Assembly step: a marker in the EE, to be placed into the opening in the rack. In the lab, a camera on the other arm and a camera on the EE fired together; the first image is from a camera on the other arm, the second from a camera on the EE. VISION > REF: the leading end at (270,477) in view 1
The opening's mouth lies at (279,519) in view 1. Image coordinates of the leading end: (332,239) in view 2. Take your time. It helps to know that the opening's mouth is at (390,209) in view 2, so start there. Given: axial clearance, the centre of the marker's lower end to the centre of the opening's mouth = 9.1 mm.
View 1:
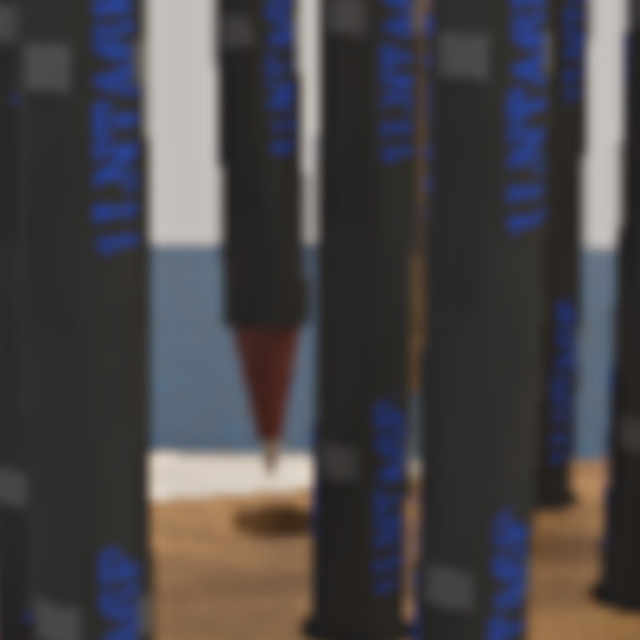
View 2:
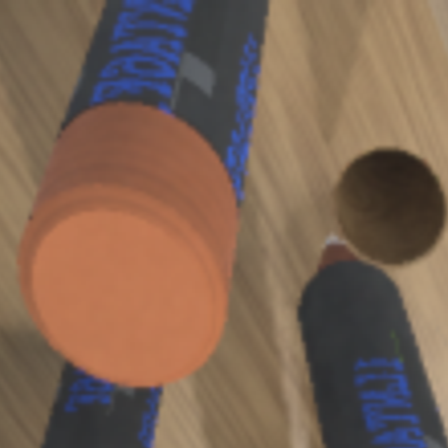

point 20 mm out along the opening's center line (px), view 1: (280,388)
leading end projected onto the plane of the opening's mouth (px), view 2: (333,207)
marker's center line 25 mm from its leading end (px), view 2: (355,329)
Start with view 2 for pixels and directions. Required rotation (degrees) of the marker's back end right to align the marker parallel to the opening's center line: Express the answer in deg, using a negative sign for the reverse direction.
-7
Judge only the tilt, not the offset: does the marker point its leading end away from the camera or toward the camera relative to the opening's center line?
away
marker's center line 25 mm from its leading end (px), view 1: (265,299)
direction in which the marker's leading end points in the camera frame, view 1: [0.03, 1.00, 0.00]
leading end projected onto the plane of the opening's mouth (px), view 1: (270,537)
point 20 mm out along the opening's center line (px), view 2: (391,284)
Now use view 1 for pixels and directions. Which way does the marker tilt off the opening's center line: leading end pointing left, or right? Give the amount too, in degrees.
2° right
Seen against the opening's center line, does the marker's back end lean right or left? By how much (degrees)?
2° left
